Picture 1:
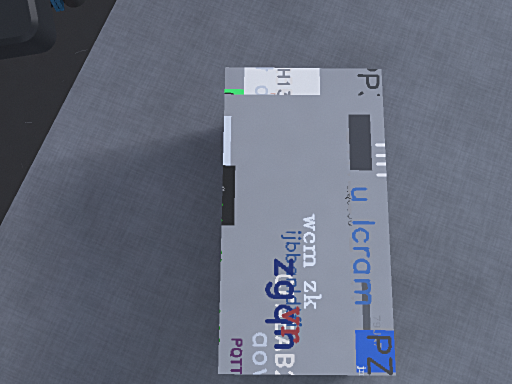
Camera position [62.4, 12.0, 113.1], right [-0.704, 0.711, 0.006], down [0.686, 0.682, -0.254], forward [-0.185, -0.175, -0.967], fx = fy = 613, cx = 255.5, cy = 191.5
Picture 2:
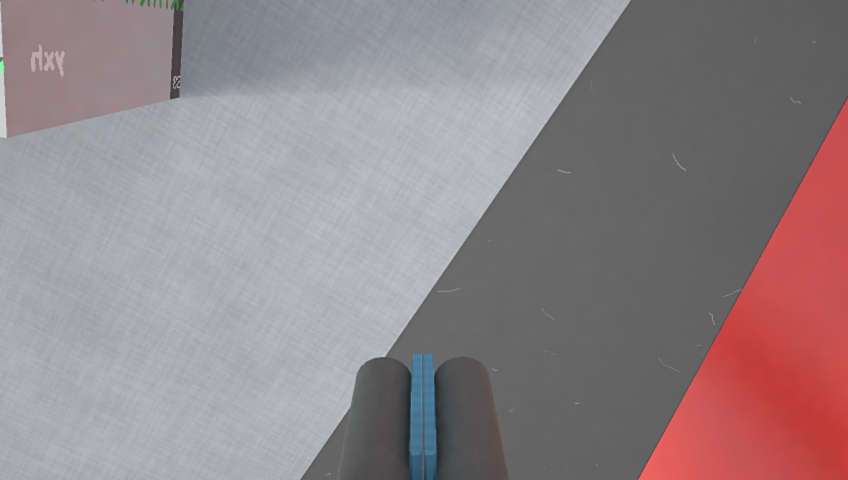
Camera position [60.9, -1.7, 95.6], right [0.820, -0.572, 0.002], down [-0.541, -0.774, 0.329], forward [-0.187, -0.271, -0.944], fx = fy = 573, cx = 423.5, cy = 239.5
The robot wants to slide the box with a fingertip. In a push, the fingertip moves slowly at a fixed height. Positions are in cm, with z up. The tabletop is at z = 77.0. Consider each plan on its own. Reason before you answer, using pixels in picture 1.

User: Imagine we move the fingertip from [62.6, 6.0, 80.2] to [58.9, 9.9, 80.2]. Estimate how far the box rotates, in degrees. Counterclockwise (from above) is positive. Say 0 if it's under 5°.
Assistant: Center of mass: [298, 228]
Path: [169, 274] to [269, 275]
Looking along the push, its line passes 2.4 cm right of the center of mass.
Pushing on the right turns it counterclockwise.
Answer: 26

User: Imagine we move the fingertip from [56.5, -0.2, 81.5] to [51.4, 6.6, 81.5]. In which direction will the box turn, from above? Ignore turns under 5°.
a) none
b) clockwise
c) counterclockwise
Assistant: Center of mass: [298, 228]
Path: [169, 112] to [323, 132]
Looking along the push, its line passes 5.4 cm left of the center of mass.
Pushing on the left turns it clockwise.
Answer: b

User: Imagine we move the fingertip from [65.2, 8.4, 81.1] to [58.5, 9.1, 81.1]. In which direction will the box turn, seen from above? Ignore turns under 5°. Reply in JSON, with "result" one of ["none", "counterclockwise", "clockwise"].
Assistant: Center of mass: [298, 228]
Path: [162, 340] to [265, 257]
Looking along the push, its line passes 0.1 cm right of the center of mass.
The fingertip meets that side 40° from head-on, so it slides along it, and the force ends up right of the center of mass.
That turns it counterclockwise.
Answer: {"result": "counterclockwise"}
